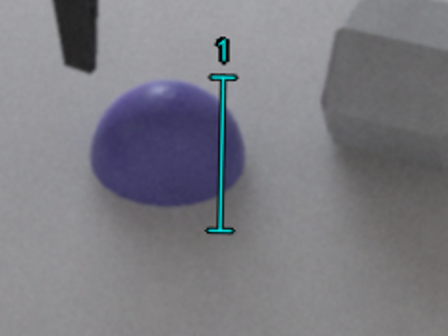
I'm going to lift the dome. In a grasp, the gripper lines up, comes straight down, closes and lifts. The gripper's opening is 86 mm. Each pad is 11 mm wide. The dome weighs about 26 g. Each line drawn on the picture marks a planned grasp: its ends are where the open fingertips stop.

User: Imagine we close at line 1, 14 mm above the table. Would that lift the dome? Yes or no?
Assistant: No
